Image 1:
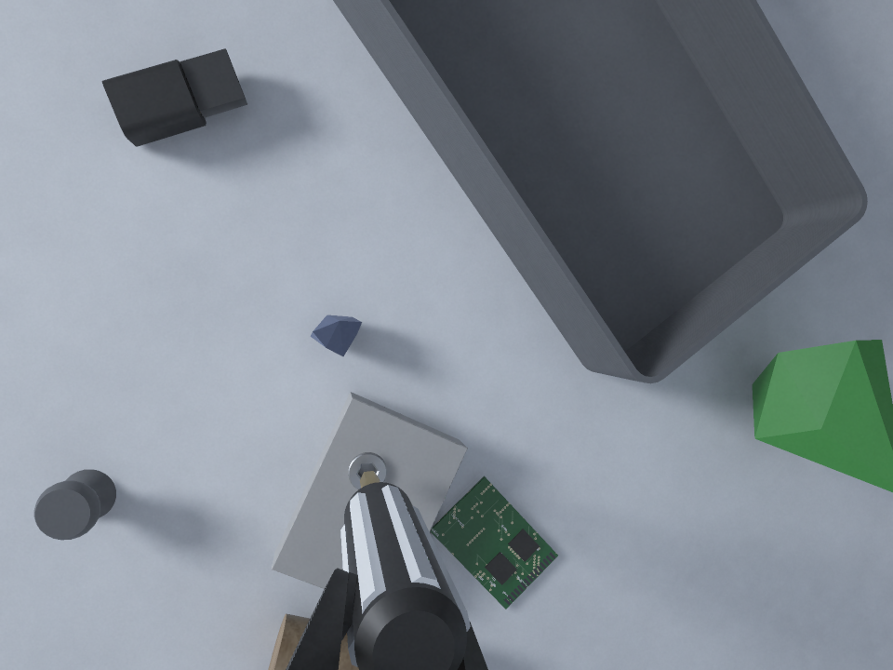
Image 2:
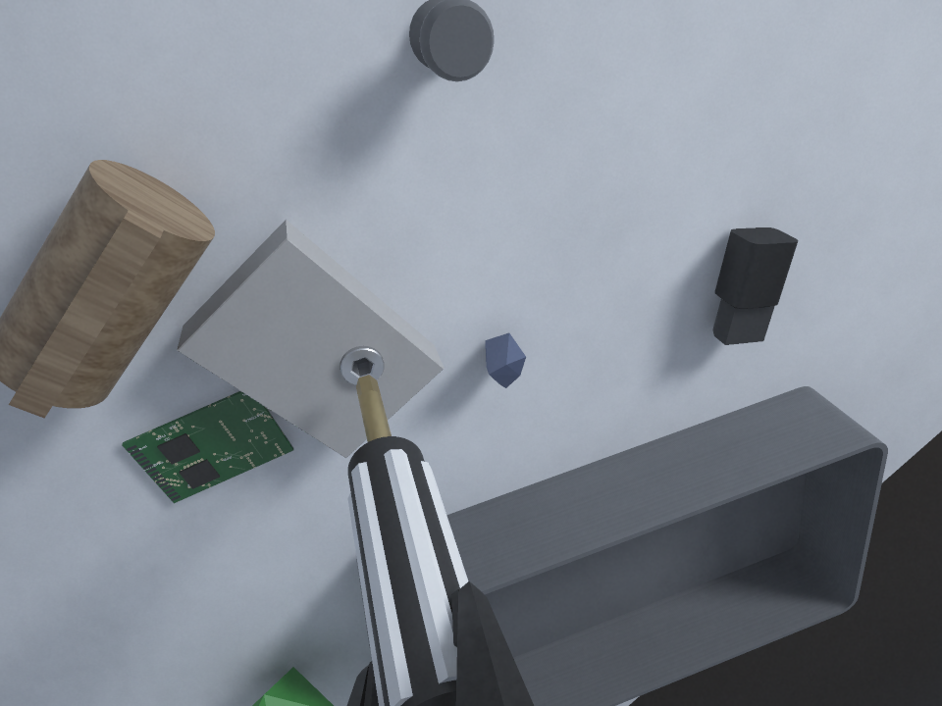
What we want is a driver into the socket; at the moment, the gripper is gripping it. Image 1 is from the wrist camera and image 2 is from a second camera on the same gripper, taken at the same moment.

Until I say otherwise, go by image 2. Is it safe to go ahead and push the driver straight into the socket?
Yes. It's lined up and straight, so slide it straight in.
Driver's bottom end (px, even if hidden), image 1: (369, 479)
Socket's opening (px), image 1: (367, 472)
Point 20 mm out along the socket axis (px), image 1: (371, 486)
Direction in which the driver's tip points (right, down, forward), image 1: [-0.19, -0.03, 0.98]
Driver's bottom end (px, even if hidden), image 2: (366, 383)
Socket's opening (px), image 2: (362, 368)
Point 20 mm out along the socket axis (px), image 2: (370, 400)
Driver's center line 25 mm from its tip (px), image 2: (376, 427)
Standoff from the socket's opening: 10 mm
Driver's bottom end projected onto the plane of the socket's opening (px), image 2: (362, 367)
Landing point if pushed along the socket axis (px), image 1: (367, 472)
